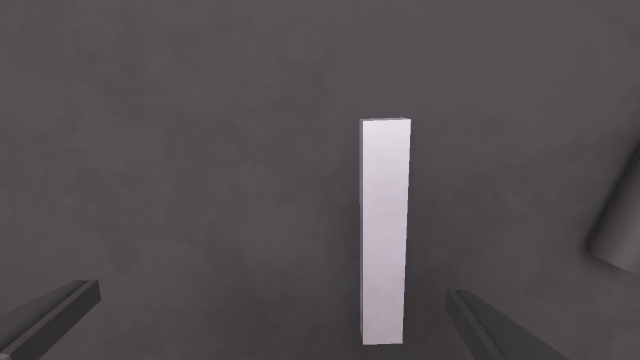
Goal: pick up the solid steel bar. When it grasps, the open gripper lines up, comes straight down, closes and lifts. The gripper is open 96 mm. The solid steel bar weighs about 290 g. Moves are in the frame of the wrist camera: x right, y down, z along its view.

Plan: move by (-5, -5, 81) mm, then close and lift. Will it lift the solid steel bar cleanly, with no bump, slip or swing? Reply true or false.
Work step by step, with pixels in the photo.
Open fingertips: (196, 228) and (377, 233)
Their height above the table: 8 mm
Way in: a finger hits the solid steel bar at (383, 231).
Answer: false

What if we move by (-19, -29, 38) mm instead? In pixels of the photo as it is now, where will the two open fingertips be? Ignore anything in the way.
(119, 184) and (361, 191)

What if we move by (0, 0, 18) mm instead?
(138, 270) and (423, 278)

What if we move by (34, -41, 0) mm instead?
(224, 142) and (566, 154)
